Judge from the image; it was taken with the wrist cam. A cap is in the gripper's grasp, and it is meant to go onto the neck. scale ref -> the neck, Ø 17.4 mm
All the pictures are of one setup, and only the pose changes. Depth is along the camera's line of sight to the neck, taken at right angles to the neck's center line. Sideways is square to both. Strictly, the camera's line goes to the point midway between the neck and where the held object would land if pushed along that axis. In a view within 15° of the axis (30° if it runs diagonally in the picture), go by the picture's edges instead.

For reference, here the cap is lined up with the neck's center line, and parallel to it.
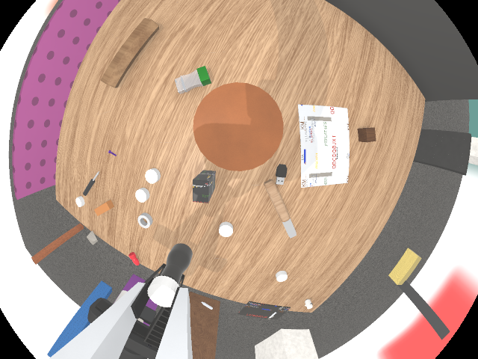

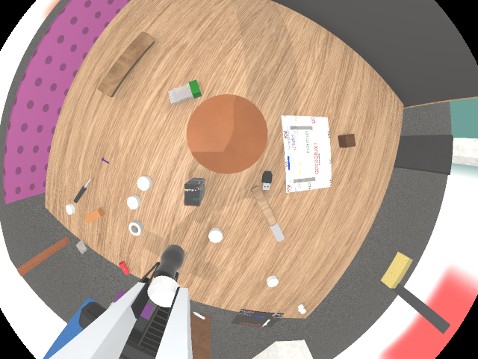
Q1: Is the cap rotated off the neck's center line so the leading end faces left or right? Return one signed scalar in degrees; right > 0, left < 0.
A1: 1.8

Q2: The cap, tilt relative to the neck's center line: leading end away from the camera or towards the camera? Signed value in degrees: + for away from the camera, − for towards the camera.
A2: -7.2
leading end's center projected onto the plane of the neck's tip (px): (168,282)
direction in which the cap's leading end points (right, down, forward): [-0.10, 0.00, 0.99]

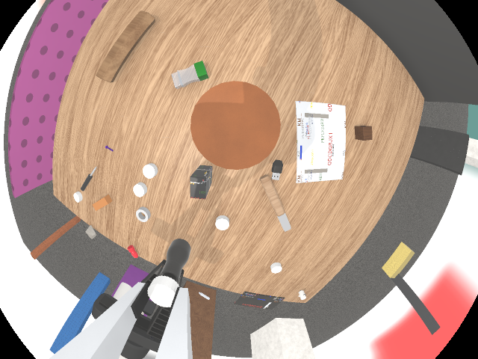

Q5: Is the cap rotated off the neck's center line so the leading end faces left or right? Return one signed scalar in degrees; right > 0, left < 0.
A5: 2.9

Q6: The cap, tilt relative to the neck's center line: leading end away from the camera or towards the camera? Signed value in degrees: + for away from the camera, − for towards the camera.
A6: 3.1
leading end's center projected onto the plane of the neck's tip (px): (170,276)
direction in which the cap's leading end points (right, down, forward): [-0.10, 0.00, 0.99]
